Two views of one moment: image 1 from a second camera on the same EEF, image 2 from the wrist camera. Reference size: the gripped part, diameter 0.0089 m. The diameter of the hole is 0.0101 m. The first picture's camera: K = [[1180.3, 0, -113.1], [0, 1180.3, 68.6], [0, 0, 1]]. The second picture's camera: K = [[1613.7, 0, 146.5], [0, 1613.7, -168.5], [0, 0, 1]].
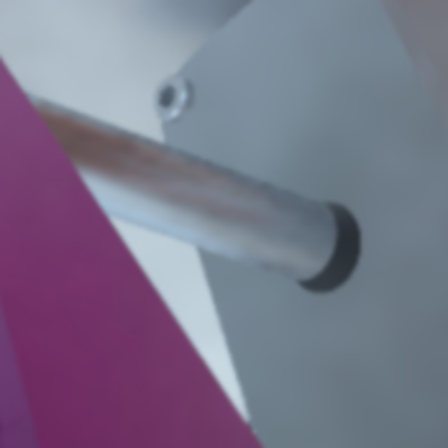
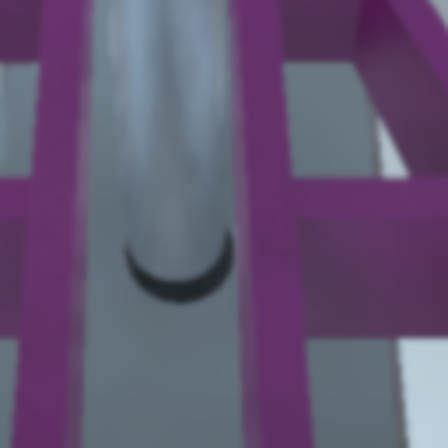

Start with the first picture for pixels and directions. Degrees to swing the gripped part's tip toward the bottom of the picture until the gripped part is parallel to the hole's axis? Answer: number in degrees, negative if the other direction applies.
-3
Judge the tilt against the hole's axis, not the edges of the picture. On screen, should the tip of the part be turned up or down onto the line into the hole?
up
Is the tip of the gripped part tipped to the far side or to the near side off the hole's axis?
near side
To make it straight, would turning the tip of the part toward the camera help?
No
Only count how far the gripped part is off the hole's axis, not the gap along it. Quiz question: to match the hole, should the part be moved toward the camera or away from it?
Toward it
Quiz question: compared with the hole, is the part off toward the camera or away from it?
Away from it
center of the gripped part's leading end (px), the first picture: (304, 240)
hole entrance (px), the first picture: (322, 247)
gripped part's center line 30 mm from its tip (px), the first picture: (78, 159)
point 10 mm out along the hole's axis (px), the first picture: (256, 227)
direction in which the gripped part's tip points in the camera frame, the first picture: [0.88, 0.32, 0.36]
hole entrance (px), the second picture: (179, 250)
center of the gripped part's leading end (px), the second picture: (175, 235)
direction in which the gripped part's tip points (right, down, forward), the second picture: [0.03, 0.68, 0.73]
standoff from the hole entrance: 2.2 mm
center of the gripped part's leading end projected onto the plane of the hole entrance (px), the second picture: (175, 244)
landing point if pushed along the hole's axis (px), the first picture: (318, 244)
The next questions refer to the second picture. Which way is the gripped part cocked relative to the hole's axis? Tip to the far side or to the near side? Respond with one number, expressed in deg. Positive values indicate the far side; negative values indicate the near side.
-5
